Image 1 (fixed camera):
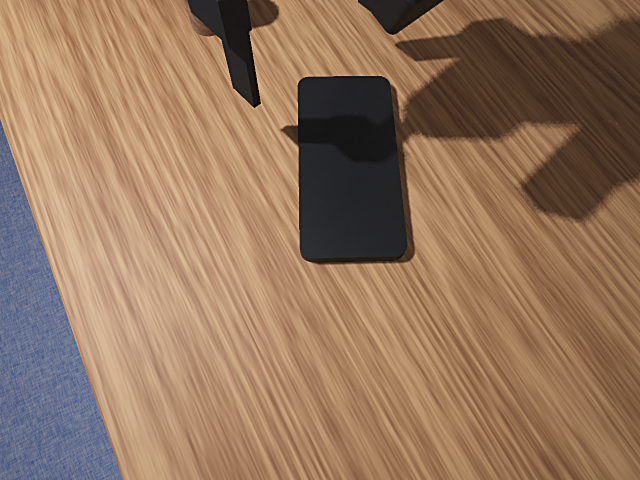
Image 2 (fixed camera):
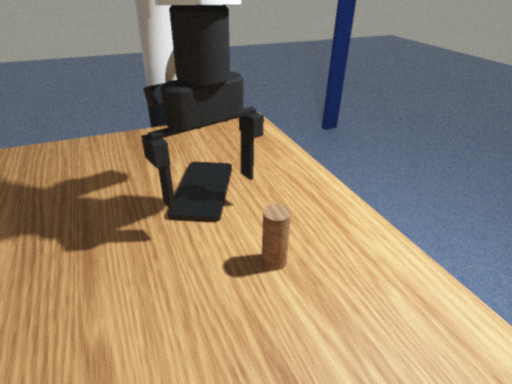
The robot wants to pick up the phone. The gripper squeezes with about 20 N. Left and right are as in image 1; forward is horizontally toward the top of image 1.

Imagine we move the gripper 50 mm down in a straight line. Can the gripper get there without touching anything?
No.
